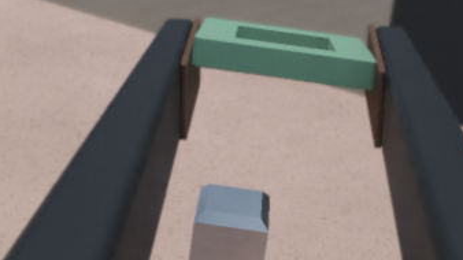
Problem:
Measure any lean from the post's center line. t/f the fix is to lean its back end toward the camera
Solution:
true
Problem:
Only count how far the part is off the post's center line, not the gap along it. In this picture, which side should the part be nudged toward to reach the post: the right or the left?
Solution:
It should be nudged toward the left.
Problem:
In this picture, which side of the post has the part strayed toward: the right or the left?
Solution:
It has strayed toward the right.
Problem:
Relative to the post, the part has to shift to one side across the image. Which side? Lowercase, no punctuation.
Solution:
left
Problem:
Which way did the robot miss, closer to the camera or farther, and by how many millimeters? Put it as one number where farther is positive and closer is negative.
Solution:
-2.9 mm
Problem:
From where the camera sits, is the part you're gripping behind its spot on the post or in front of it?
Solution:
In front
